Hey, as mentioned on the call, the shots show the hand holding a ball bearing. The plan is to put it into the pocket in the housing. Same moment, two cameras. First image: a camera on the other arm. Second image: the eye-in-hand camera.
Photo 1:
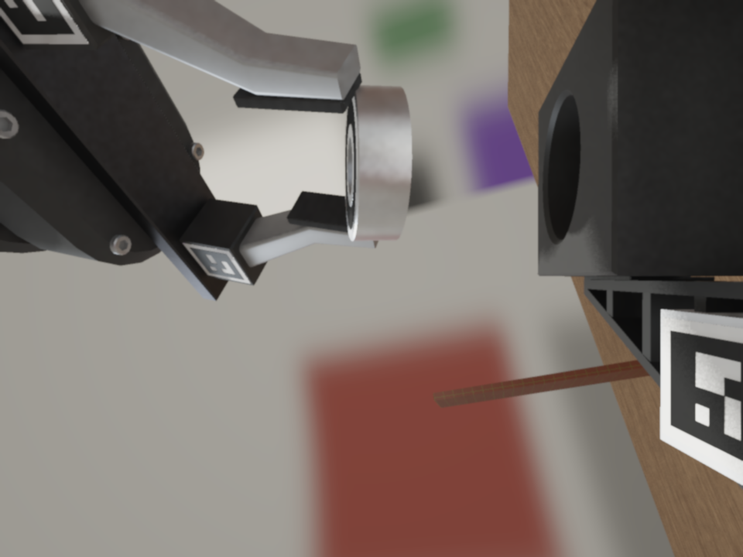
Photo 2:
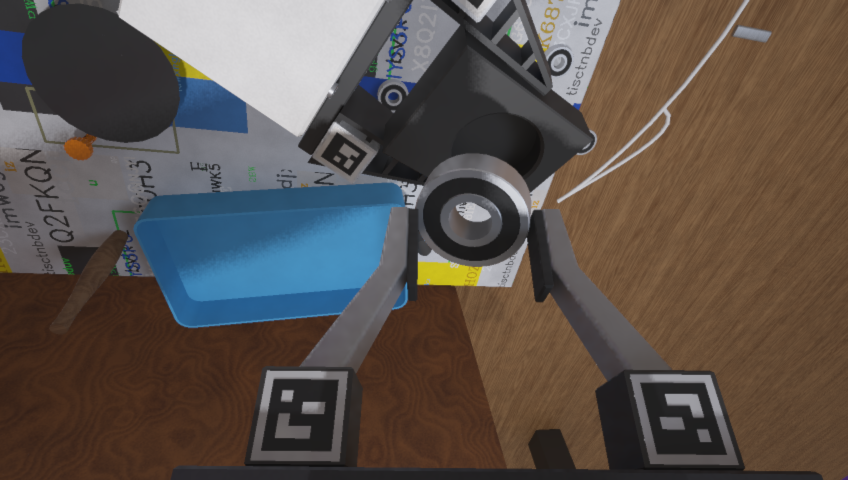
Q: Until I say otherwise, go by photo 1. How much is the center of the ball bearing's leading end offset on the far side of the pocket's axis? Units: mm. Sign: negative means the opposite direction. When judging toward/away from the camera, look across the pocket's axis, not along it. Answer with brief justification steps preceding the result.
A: Photo 1: leading end at [394, 166], pocket at [558, 170]
Photo 2: leading end at [475, 204], pocket at [495, 154]
Let g be the gap along the axis, d the offset away from photo 1's camera, and s the offset downward in photo 1
s ≈ -2.1 mm
In photo 1 it looks 28.3 mm out along the axis: 0.98 g + 0.22 d = 28.3
In photo 2 it looks 11.2 mm out along the axis: 0.61 g + 0.71 d - 0.34 s = 11.2
Solving: g = 31.7 mm, d = -12.4 mm
Answer: -12.4
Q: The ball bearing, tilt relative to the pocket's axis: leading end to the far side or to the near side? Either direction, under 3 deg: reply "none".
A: far side
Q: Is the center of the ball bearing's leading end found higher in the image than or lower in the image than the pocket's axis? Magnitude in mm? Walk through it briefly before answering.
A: Leading end at [394, 166], pocket at [558, 170]
Gap along the axis ≈ 31.8 mm
Pushed straight in, it lands at [576, 158]
Its miss has a component of 11.4 px toward the top of the picture
Scale that way ≈ 5.48 px/mm
Offset = 11.4 / 5.48 = 2.1 mm
Answer: higher, 2.1 mm
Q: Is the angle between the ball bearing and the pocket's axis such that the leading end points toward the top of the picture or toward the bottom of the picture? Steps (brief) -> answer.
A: Leading end at [394, 166]
10 mm back along its center line: [342, 166]
If it were straight, that would be at [343, 169]
The difference has a component of 2.8 px toward the top of the picture
At about 5.44 px/mm, that's 2.8 / 5.44 = 0.5 mm
Its tail end leans asin(0.5 / 10) = 3° that way, so its leading end points toward the bottom of the picture
Answer: down
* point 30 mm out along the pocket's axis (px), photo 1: [411, 176]
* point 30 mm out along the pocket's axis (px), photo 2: [508, 221]
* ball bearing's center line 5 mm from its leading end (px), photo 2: [472, 214]
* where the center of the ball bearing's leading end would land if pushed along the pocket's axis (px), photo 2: [467, 132]
